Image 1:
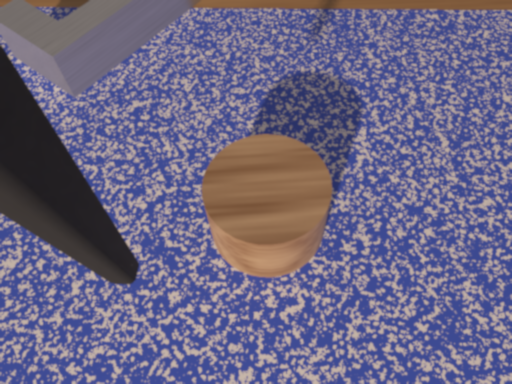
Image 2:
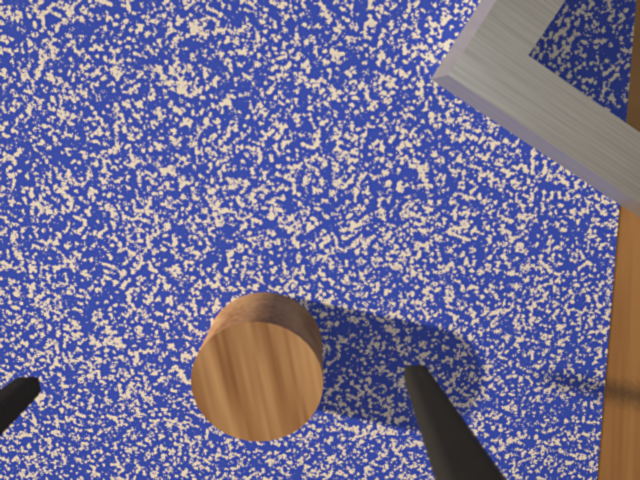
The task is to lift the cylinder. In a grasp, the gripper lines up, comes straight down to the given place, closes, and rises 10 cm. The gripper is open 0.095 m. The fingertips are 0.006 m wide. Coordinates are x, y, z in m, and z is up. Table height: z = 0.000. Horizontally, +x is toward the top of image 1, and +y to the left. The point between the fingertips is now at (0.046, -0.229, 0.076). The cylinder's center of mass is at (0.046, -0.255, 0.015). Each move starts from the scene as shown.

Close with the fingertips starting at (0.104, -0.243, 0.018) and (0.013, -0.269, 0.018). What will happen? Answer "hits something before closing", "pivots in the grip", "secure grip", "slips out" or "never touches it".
secure grip

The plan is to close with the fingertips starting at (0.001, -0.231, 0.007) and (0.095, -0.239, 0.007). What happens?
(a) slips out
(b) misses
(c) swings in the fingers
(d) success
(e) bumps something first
a

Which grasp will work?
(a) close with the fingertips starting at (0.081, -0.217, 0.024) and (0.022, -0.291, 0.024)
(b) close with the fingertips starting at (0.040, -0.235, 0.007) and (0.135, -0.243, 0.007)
(a)
